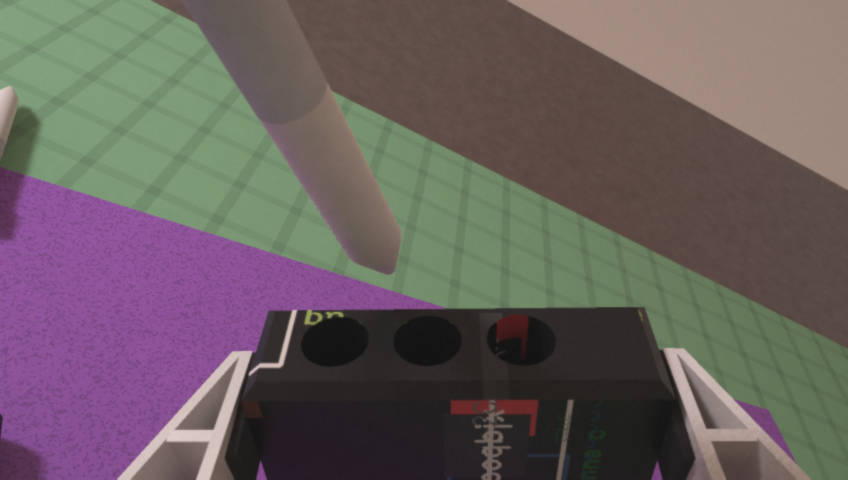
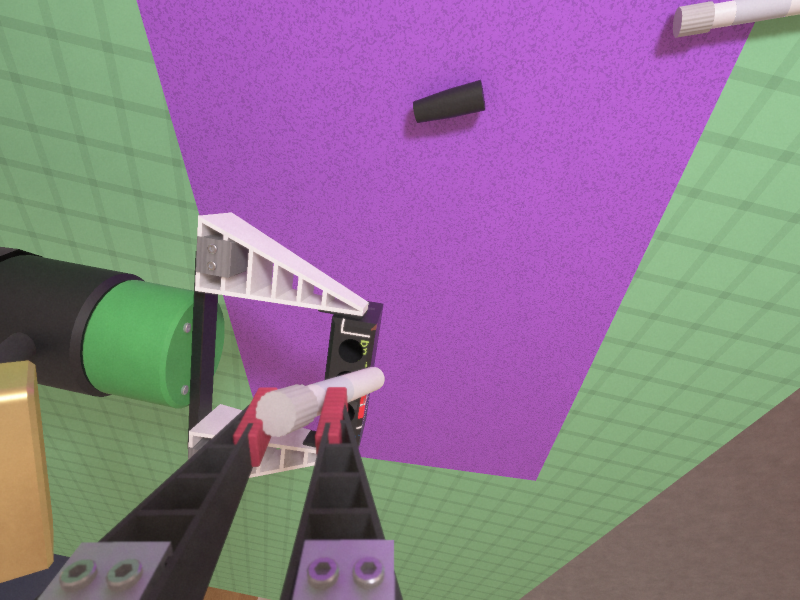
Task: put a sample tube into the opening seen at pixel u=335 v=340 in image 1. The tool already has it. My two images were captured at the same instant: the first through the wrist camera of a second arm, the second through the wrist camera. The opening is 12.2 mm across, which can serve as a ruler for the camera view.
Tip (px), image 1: (389, 268)
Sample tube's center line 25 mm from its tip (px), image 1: (343, 188)
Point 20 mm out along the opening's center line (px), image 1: (319, 254)
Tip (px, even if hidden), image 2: (380, 376)
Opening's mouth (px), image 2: (351, 351)
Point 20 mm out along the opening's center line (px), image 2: (344, 366)
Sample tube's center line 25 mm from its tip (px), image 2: (361, 383)
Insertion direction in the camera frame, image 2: [0.06, -0.26, 0.96]
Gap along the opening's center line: 3.2 mm
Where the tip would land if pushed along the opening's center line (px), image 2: (380, 373)
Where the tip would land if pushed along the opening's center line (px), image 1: (390, 281)
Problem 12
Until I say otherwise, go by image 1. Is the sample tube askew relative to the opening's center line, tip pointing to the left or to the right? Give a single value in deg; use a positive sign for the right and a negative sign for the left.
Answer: 15
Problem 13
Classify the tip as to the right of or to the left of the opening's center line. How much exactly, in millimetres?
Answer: 11.7 mm right
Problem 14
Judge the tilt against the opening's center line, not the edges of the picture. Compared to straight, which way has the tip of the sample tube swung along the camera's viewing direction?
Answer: Away from the camera
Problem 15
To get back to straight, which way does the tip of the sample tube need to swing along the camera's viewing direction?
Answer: Toward the camera
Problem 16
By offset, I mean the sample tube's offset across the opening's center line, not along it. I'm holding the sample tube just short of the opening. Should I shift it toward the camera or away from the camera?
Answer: I should shift it toward the camera.
